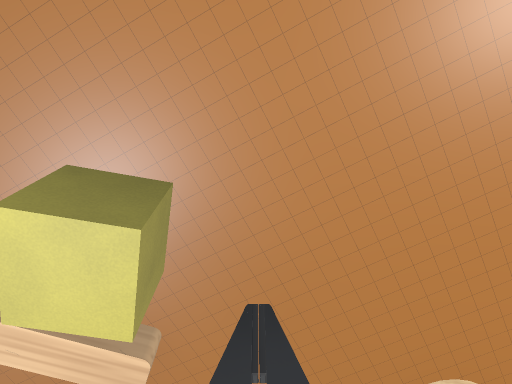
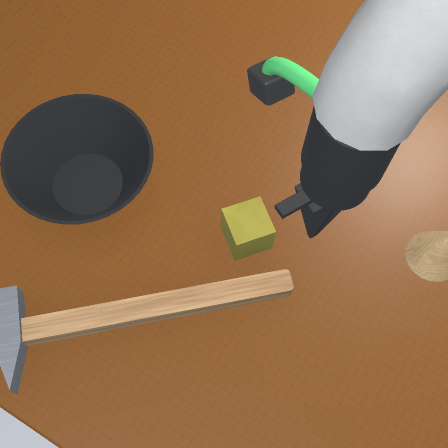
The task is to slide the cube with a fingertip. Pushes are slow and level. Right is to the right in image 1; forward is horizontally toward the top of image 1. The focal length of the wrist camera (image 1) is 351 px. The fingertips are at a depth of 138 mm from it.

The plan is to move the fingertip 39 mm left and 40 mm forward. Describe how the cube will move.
It slides, and turns counterclockwise by about 20° (seen from above).

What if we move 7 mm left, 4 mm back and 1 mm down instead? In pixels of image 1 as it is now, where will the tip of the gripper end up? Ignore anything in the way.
(240, 314)

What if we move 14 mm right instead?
(294, 307)

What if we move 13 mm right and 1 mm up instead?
(292, 309)

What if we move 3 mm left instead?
(251, 307)
